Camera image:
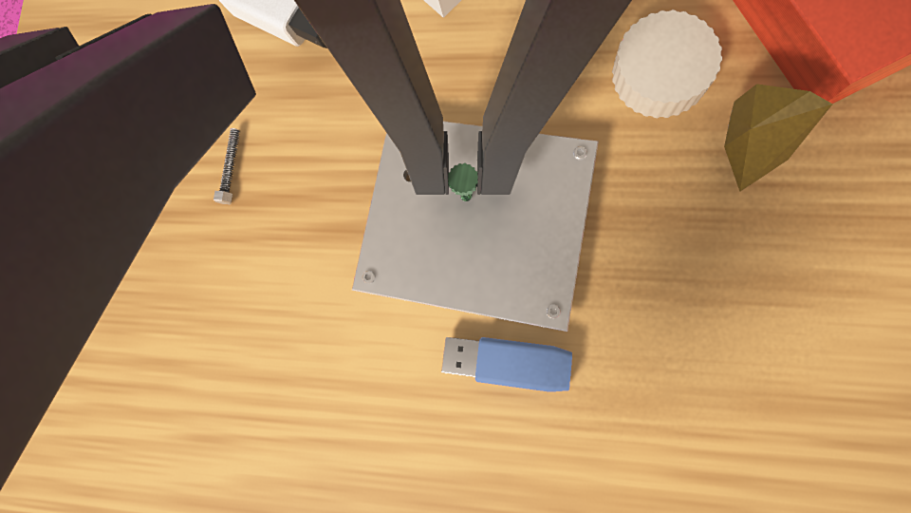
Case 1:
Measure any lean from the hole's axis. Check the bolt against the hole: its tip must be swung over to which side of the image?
Right
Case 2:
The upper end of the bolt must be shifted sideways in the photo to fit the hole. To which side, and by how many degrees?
Left, 4.4°
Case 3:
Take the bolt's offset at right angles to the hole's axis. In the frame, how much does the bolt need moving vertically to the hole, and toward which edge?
8.9 mm, toward the top edge
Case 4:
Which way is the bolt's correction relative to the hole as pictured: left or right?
Left
